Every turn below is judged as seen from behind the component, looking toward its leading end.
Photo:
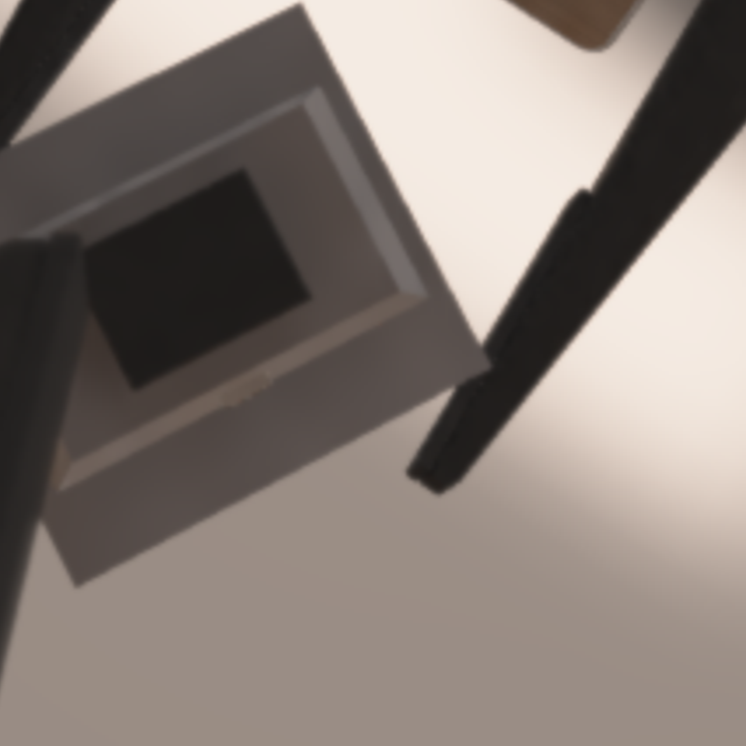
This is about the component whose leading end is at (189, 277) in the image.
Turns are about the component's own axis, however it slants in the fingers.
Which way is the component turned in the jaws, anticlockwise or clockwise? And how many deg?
30° anticlockwise
